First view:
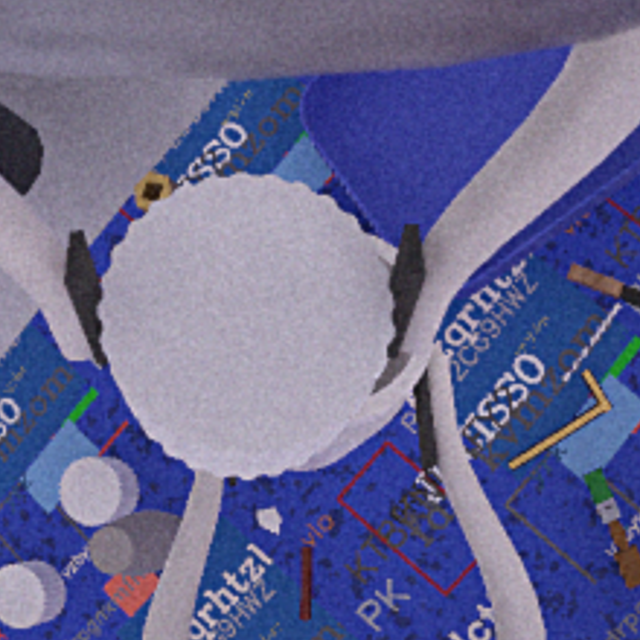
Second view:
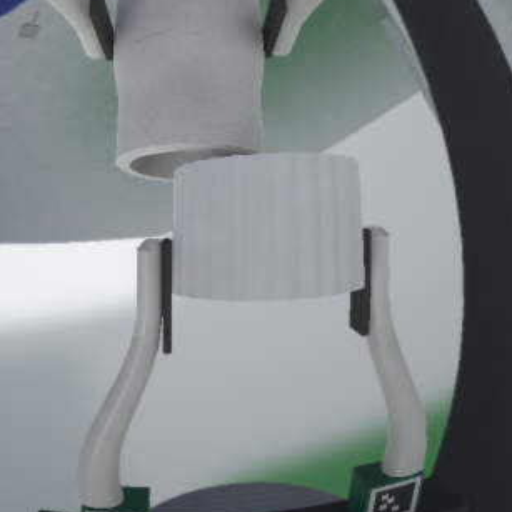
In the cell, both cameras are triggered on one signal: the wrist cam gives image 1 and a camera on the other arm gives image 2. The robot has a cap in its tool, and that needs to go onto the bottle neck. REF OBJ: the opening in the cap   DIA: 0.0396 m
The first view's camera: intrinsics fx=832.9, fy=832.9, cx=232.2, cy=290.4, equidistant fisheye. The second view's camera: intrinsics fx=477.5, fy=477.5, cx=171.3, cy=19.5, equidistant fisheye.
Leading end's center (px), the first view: [243, 357]
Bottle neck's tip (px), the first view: [338, 320]
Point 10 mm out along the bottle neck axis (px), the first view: [344, 306]
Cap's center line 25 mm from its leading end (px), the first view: [246, 315]
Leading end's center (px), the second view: [266, 171]
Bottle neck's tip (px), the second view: [190, 167]
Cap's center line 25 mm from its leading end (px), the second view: [267, 272]
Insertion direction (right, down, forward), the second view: [0.00, -0.85, 0.52]
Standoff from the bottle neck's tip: 3 mm
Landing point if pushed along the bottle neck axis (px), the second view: [265, 158]
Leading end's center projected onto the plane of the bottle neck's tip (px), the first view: [243, 361]
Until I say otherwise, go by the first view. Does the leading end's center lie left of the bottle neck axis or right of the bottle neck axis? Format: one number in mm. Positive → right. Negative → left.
-18
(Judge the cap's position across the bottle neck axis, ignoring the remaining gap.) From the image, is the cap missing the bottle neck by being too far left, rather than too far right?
Yes
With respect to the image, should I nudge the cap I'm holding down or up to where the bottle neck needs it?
up
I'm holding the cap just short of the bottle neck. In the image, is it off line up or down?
down
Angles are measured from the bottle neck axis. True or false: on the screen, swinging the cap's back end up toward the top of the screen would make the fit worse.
True
